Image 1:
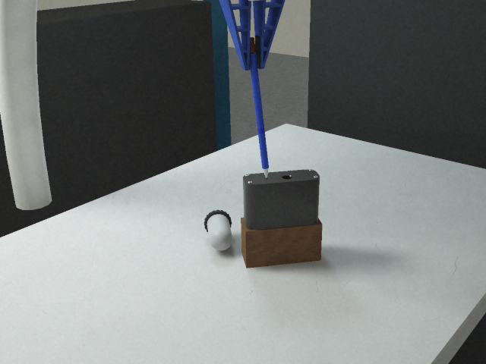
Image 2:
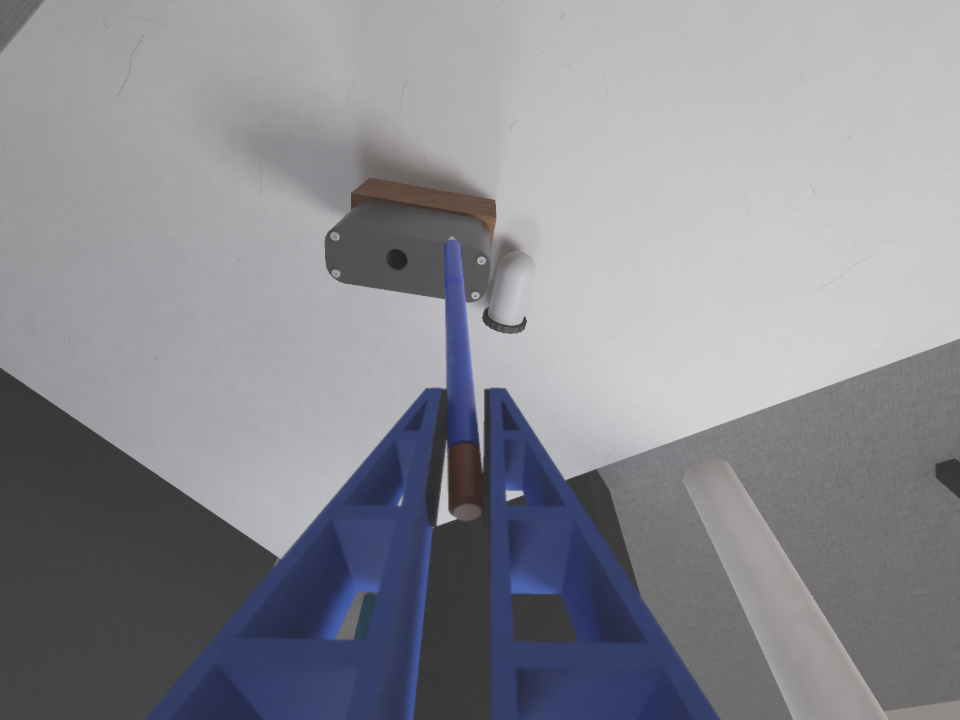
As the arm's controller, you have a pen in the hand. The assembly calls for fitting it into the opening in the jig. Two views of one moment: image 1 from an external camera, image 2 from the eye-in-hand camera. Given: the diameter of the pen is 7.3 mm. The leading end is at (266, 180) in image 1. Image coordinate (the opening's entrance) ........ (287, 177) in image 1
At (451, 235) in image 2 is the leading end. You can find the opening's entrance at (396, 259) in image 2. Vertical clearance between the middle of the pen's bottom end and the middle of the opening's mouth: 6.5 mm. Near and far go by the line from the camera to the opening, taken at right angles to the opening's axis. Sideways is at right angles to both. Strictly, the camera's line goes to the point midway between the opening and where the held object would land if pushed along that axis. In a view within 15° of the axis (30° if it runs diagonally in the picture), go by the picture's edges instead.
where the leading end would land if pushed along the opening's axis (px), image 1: (267, 186)
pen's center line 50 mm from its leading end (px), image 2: (454, 281)
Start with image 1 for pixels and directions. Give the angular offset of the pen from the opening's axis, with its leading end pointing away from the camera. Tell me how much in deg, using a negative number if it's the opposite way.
0
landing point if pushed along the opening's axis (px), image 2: (452, 231)
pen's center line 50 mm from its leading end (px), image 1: (261, 135)
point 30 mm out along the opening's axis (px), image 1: (287, 151)
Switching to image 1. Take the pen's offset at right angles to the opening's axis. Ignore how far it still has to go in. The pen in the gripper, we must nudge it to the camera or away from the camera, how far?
Away from the camera, 24.2 mm.
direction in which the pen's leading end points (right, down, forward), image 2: [-0.07, -0.59, 0.81]
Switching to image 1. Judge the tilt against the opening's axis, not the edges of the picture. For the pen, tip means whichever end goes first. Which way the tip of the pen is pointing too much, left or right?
It points too much to the right.
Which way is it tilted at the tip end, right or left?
right
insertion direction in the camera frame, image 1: [0.02, 0.92, 0.39]
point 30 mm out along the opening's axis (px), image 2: (384, 283)
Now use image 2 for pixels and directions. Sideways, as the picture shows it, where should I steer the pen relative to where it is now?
Further left
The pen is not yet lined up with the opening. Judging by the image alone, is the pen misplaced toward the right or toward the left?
Toward the right
